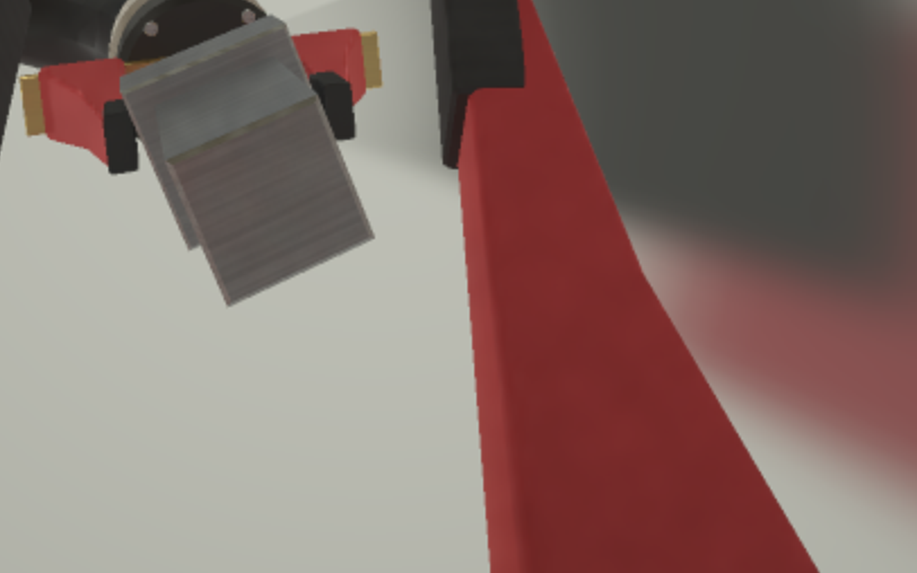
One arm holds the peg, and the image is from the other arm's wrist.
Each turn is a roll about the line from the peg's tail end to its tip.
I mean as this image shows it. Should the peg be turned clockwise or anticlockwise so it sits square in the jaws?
clockwise
